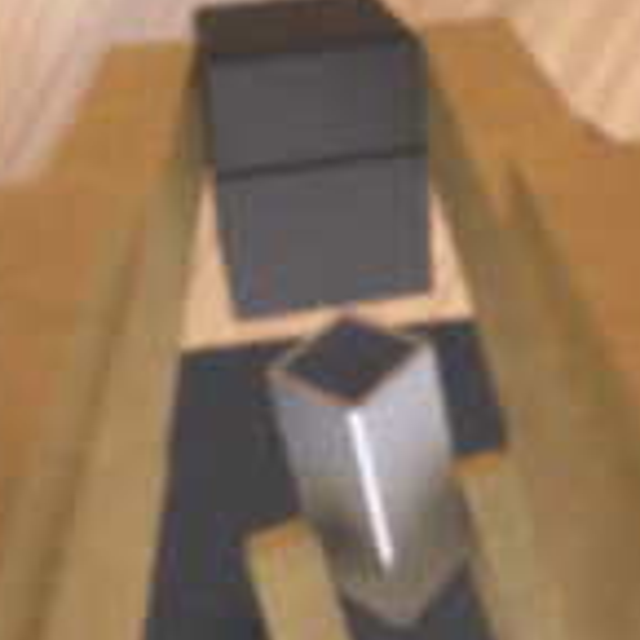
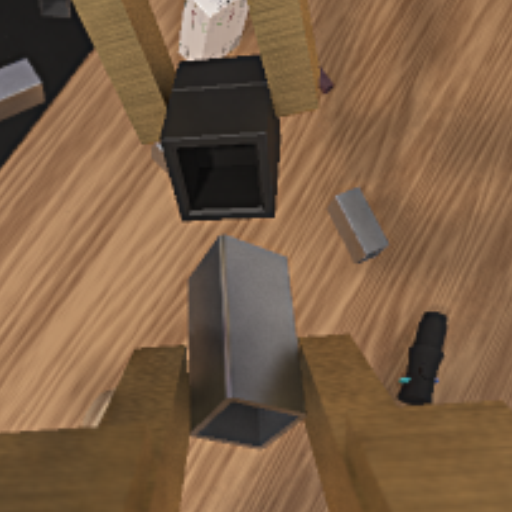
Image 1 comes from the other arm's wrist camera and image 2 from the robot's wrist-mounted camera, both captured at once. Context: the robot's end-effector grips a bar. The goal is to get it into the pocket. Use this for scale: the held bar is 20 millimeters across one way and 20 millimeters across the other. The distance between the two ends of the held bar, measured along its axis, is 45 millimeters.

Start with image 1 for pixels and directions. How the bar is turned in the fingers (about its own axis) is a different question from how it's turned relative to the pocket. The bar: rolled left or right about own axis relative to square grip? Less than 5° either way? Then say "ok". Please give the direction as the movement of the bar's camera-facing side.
Right
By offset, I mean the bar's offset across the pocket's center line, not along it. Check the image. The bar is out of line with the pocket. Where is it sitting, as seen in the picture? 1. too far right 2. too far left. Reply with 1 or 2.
1
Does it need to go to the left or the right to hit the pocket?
left
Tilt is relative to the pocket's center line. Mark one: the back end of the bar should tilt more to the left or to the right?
left
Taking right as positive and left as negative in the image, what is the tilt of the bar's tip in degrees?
-7°
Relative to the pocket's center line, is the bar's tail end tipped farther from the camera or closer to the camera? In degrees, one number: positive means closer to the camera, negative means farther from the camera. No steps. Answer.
-4
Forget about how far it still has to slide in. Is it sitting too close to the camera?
No
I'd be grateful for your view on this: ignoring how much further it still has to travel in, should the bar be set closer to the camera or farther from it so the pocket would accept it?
closer
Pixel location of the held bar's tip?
(348, 357)
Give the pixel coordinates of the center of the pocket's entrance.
(317, 262)
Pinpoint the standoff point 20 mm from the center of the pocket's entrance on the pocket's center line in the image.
(326, 379)
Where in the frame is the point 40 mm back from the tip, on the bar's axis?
(389, 539)
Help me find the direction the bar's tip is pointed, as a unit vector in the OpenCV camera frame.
[-0.20, -0.90, -0.38]
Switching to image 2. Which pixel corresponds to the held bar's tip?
(236, 270)
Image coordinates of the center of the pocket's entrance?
(220, 181)
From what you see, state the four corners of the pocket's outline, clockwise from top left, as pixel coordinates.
(175, 151), (253, 146), (261, 209), (190, 212)
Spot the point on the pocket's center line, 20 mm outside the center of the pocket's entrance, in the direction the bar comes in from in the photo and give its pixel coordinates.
(212, 234)
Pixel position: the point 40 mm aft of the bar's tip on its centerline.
(245, 404)
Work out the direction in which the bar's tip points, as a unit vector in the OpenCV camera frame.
[-0.05, -0.86, 0.51]
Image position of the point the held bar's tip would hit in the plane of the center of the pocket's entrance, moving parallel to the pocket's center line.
(244, 208)
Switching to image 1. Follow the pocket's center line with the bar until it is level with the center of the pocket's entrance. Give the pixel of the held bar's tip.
(339, 228)
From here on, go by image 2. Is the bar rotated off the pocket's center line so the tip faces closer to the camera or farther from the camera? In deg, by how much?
Closer, 1°
